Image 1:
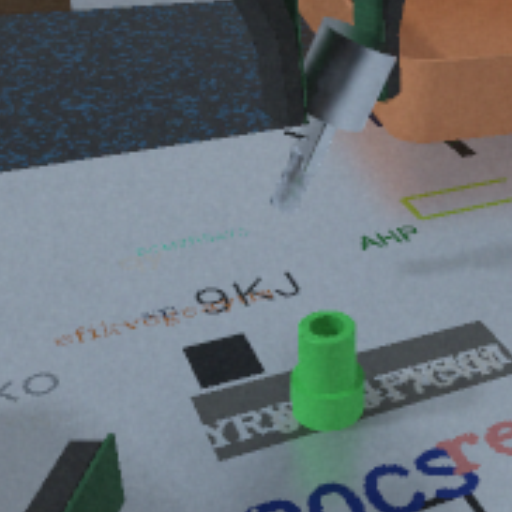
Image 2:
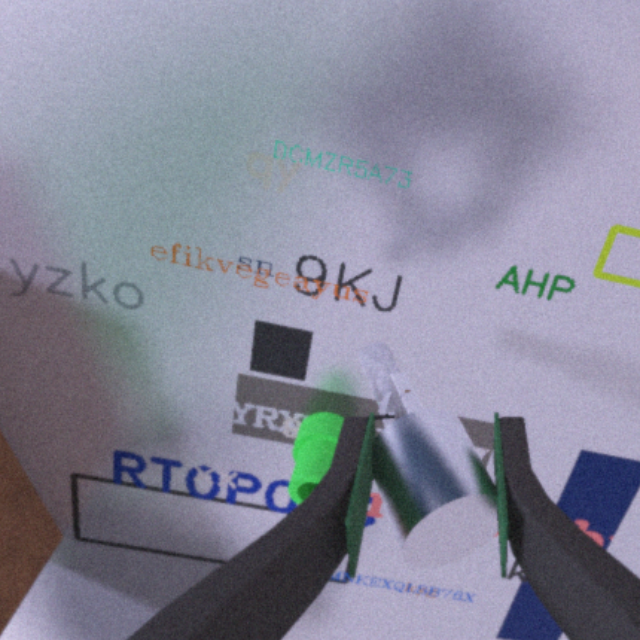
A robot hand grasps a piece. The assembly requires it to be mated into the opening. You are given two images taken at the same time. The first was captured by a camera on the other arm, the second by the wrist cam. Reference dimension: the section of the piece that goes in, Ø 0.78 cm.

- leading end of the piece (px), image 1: (283, 206)
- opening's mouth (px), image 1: (327, 326)
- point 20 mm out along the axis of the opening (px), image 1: (326, 253)
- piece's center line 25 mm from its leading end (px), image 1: (319, 127)
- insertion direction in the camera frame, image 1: [-0.05, 0.85, 0.52]
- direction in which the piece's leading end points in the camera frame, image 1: [-0.44, 0.84, 0.33]
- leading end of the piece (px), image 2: (373, 353)
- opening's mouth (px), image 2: (311, 493)
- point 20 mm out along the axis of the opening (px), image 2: (296, 551)
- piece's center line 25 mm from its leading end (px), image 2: (408, 427)
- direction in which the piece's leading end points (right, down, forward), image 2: [-0.39, -0.58, 0.72]
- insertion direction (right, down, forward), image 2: [0.01, -0.50, 0.87]
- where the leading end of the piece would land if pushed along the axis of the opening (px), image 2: (374, 348)
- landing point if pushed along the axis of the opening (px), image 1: (283, 213)
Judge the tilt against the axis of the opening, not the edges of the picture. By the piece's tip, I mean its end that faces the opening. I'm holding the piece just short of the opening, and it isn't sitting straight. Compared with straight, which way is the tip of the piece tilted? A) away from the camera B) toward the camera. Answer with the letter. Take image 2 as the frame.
B
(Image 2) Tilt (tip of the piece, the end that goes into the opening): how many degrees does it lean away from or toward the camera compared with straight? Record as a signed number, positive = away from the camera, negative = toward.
-2°
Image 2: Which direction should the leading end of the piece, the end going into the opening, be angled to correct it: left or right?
right
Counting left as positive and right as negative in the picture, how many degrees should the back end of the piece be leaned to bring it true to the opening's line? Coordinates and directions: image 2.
25°
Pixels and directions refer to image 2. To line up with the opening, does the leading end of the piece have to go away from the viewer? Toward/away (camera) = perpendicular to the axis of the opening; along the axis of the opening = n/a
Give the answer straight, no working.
yes
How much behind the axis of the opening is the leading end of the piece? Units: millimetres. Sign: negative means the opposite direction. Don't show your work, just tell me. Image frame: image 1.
54.2
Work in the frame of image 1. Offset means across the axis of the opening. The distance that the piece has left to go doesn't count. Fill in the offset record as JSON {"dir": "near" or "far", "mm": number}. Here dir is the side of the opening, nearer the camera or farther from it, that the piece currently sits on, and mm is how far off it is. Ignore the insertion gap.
{"dir": "far", "mm": 54.2}
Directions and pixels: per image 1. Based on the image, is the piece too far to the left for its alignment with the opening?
Yes
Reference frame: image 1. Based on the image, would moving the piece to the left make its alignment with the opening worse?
Yes
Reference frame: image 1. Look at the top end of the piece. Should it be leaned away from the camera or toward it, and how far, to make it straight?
Toward the camera, 6 degrees
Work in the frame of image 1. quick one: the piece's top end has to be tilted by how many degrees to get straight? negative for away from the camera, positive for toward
+6°
